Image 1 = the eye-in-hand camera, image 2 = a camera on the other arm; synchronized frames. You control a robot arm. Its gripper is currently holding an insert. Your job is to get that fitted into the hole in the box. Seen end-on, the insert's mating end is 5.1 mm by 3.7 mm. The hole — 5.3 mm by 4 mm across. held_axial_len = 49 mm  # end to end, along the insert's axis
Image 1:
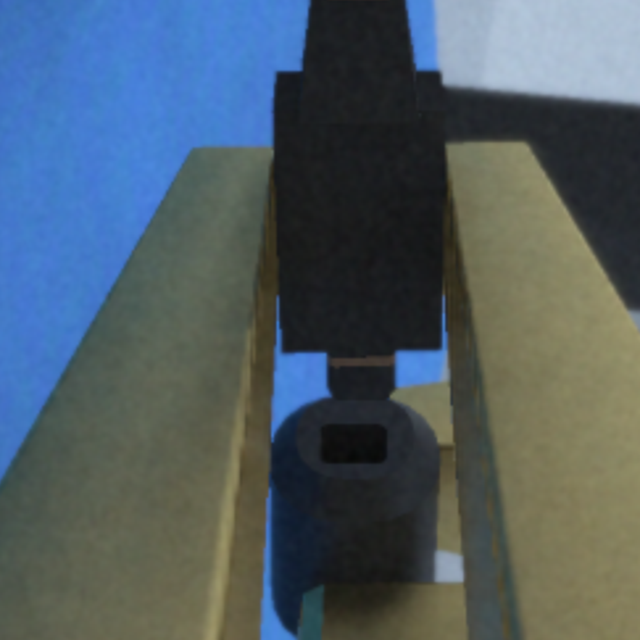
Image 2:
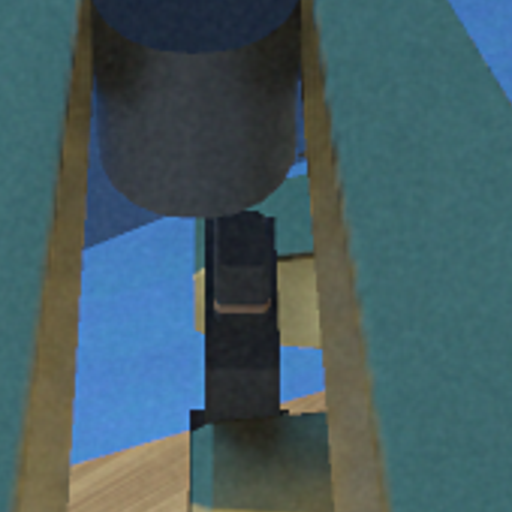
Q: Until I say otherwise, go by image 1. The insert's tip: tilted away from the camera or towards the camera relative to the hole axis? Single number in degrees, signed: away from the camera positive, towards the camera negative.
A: 0
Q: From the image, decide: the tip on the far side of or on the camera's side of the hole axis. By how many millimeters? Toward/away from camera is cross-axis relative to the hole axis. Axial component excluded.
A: camera's side, 2.1 mm
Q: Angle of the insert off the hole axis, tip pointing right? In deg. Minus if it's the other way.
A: 1
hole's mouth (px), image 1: [352, 443]
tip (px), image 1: [361, 384]
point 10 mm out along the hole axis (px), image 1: [354, 342]
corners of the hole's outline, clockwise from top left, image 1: [319, 423], [386, 424], [387, 464], [317, 463]
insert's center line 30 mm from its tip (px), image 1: [358, 35]
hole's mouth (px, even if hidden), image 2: [210, 149]
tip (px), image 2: [241, 238]
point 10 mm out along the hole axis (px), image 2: [210, 251]
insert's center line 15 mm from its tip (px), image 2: [240, 374]
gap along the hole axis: 7.9 mm
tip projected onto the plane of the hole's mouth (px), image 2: [242, 156]
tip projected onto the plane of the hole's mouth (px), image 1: [360, 464]
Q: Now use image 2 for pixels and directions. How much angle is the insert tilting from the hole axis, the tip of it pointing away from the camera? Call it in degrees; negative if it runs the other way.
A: -1
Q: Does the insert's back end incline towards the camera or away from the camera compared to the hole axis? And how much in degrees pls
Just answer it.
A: away, 1°
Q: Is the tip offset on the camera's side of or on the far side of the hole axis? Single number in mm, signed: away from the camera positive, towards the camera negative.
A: -0.5
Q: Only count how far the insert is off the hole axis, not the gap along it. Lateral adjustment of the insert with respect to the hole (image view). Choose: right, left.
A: Left
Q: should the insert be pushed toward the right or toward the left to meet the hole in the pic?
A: toward the left
